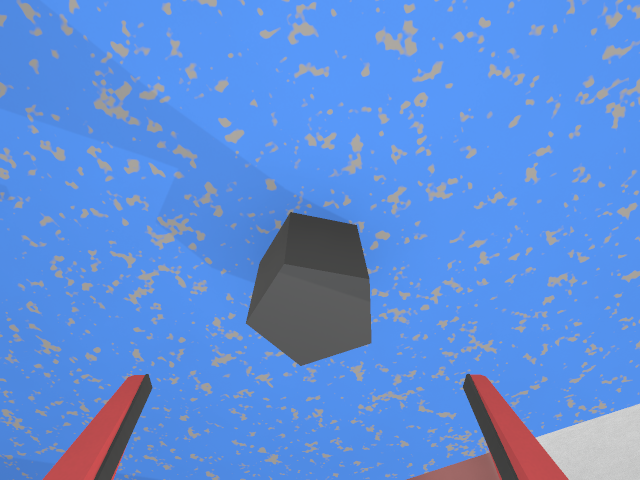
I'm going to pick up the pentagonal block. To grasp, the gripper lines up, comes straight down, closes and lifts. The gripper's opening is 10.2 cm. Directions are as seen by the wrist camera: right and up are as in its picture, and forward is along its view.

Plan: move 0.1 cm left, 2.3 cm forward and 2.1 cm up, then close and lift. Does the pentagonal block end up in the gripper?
Yes.

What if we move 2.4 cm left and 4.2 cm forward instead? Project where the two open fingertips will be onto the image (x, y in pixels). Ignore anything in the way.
(139, 344) and (373, 344)

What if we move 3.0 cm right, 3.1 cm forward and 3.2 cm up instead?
(260, 271) and (509, 273)

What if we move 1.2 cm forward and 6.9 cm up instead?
(165, 172) and (451, 175)

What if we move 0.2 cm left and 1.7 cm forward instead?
(165, 362) and (439, 362)
